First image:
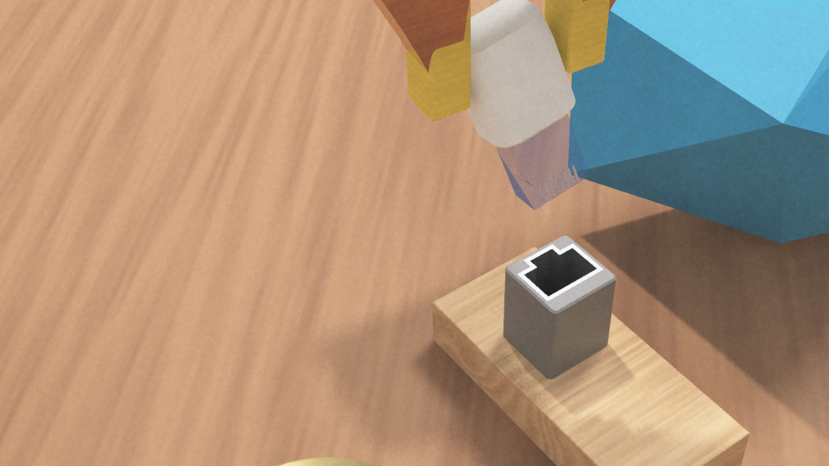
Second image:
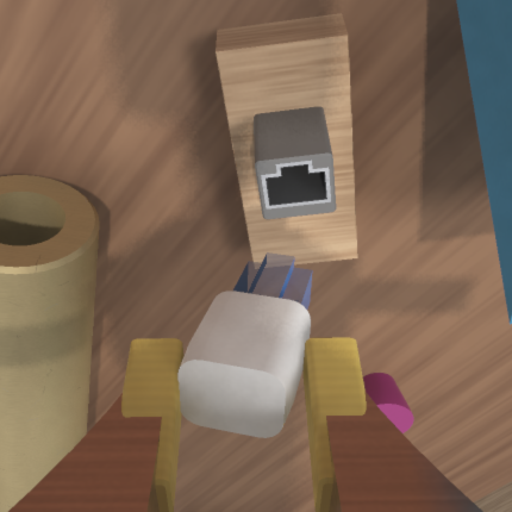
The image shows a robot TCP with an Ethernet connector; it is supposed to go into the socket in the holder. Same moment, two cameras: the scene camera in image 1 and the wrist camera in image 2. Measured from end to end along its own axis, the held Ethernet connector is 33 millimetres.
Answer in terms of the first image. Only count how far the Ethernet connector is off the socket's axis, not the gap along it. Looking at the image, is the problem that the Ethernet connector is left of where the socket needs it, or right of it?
It's left of it.

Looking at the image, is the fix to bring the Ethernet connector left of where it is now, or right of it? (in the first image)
The fix is to bring it right.

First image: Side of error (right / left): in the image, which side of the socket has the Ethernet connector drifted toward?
Left

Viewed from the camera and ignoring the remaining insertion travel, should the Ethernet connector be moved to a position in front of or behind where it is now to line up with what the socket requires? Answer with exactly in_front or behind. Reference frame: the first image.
behind

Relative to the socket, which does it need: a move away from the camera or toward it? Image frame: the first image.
away

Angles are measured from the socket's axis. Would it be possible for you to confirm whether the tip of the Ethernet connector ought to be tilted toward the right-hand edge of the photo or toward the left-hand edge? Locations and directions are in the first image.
It ought to be tilted toward the left-hand edge.

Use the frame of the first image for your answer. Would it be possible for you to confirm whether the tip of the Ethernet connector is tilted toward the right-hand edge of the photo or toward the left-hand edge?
It is tilted toward the right-hand edge.

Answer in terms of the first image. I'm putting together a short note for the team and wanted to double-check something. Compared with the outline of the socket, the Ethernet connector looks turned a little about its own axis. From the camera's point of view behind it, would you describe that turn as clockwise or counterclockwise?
Clockwise

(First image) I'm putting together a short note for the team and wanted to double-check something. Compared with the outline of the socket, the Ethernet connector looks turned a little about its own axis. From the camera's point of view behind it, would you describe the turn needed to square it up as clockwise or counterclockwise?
Counterclockwise

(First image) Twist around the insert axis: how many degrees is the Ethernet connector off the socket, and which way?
7.9°, clockwise

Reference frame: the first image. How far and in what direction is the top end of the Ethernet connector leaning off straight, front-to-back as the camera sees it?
3.2° away from the camera

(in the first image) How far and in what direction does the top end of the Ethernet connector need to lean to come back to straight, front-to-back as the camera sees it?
3.2° toward the camera
